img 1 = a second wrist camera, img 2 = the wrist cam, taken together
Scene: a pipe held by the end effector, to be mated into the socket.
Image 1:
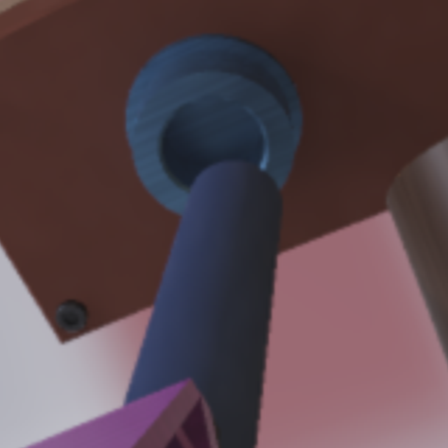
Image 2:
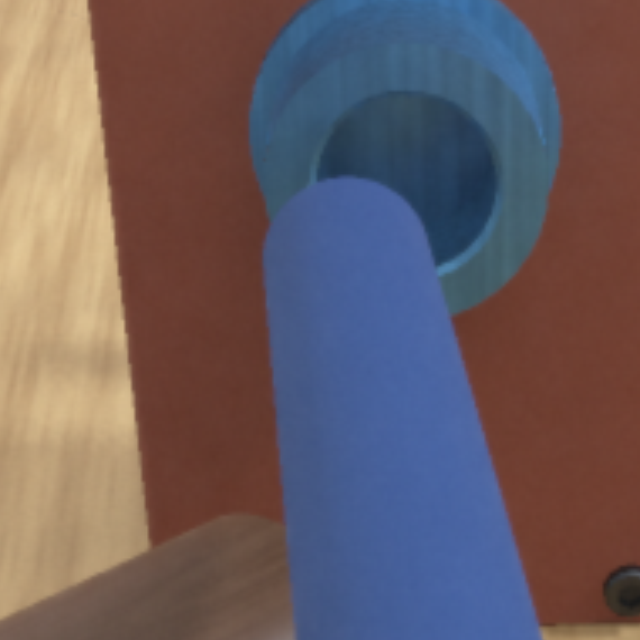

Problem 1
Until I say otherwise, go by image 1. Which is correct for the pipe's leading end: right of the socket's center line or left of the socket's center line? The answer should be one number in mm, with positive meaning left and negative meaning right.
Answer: -3.4
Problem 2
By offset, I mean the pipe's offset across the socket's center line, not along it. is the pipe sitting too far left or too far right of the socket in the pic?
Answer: too far right
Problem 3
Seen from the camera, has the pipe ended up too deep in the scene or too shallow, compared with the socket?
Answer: Too deep
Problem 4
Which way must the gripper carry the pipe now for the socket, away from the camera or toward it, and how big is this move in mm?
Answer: Toward the camera, 4.3 mm.
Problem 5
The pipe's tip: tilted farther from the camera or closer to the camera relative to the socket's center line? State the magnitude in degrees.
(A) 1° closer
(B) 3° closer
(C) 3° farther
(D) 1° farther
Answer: C
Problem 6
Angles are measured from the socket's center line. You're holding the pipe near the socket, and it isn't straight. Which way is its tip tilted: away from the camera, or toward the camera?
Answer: away
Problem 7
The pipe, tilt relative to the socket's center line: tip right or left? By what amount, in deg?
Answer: right, 5°
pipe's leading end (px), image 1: [235, 204]
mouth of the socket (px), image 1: [213, 148]
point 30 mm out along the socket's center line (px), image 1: [212, 224]
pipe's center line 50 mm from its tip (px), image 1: [203, 356]
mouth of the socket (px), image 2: [406, 188]
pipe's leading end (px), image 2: [346, 260]
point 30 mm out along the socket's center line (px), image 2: [409, 327]
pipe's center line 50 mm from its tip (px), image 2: [394, 518]
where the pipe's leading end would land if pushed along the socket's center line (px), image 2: [349, 203]
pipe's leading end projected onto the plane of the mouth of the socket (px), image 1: [234, 172]
